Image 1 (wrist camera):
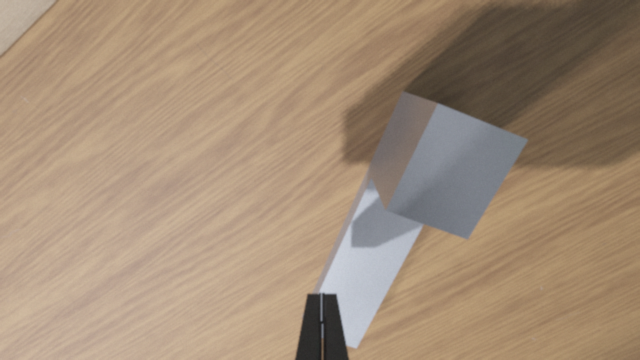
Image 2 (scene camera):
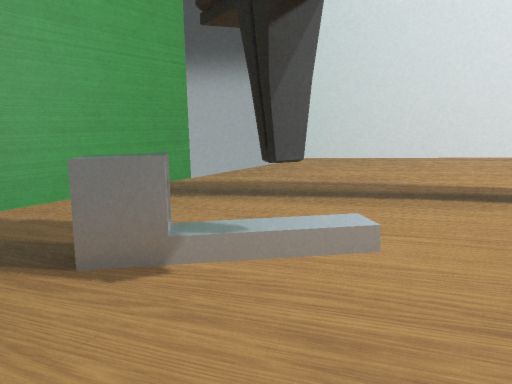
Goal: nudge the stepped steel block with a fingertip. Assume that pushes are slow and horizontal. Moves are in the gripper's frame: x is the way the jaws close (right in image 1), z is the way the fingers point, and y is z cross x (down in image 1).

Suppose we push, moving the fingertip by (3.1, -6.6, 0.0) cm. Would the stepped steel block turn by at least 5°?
Yes

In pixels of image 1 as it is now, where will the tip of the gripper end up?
(414, 144)

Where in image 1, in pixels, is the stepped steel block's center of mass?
(400, 205)

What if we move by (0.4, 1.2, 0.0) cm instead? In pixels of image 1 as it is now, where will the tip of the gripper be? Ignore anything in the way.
(331, 329)
